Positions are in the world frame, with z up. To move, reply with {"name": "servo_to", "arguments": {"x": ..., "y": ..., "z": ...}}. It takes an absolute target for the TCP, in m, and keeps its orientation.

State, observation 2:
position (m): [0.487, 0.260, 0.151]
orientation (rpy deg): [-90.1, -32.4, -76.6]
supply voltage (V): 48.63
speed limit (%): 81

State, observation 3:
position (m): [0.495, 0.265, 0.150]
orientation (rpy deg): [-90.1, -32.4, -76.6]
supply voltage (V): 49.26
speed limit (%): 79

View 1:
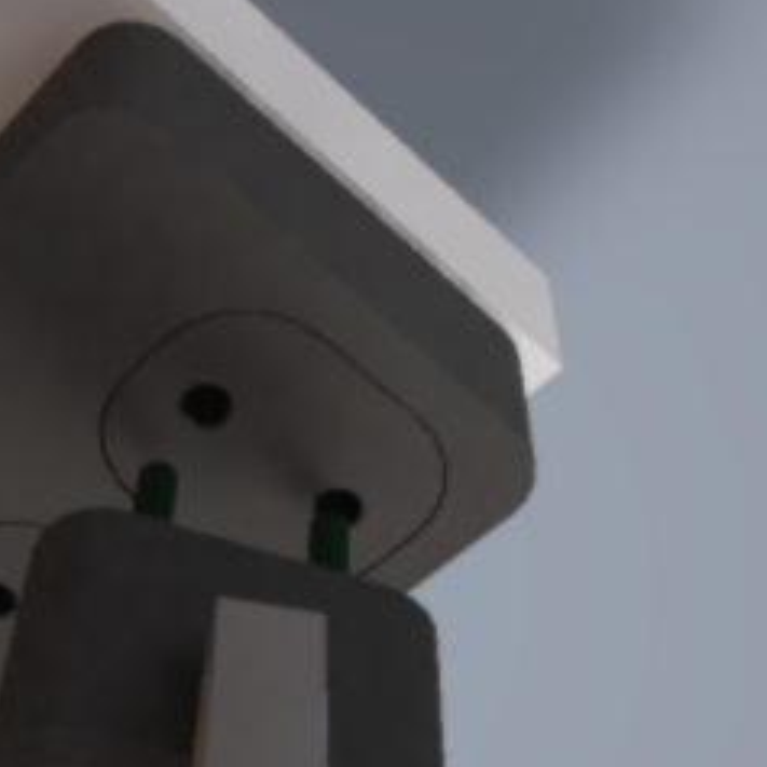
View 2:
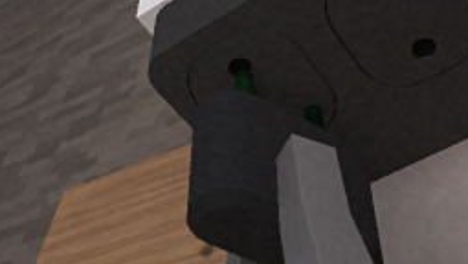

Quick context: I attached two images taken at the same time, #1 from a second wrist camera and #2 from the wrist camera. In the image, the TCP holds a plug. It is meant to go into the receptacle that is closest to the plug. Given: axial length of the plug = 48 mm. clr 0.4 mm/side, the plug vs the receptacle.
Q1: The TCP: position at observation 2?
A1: [0.487, 0.260, 0.151]
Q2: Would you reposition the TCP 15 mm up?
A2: {"name": "servo_to", "arguments": {"x": 0.495, "y": 0.265, "z": 0.165}}
